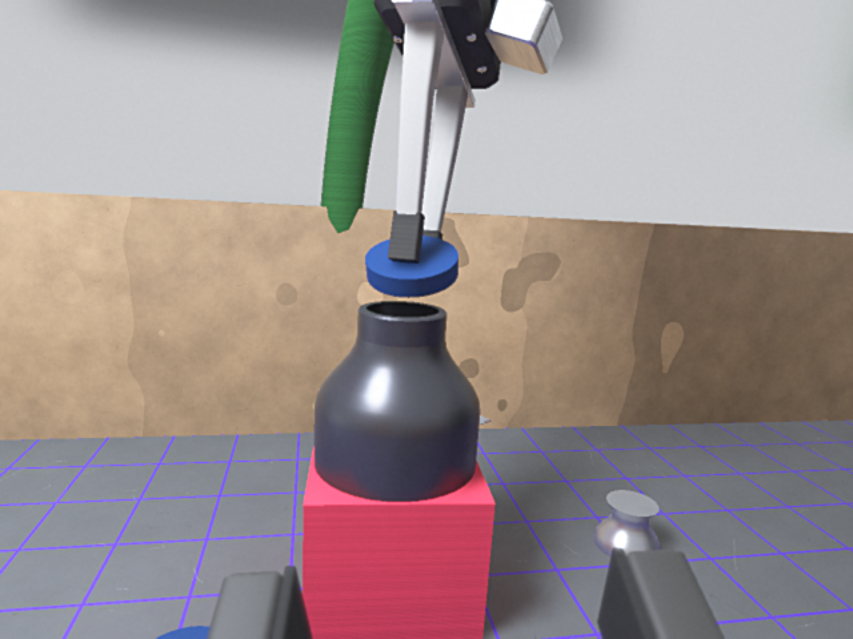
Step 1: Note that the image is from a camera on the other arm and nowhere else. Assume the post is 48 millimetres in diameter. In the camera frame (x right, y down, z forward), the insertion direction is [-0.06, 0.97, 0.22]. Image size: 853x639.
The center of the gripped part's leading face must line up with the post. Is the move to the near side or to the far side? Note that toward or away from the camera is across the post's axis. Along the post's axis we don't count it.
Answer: Near side

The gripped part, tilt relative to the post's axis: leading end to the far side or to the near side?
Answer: Far side

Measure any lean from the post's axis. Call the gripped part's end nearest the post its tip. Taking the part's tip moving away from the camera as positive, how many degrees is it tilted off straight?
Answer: 21°

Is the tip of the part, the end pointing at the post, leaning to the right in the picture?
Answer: Yes

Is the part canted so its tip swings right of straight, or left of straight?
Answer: Right

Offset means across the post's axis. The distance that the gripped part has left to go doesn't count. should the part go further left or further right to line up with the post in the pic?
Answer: further left

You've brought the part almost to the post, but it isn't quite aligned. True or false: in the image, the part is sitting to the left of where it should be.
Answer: False

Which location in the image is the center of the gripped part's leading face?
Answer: x=412, y=274

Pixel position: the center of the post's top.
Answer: x=402, y=309

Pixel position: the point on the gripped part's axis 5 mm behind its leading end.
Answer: x=412, y=266

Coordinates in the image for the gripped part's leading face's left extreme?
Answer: x=367, y=275

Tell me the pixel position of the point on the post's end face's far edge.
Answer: x=403, y=301

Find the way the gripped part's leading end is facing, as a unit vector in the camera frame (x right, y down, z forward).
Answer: [0.03, 0.83, 0.56]

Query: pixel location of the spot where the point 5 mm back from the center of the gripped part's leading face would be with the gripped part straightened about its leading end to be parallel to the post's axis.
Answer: x=413, y=265

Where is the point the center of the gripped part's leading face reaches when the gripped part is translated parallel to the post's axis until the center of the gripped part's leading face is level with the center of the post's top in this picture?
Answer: x=411, y=303

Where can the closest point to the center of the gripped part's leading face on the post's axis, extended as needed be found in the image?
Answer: x=404, y=278
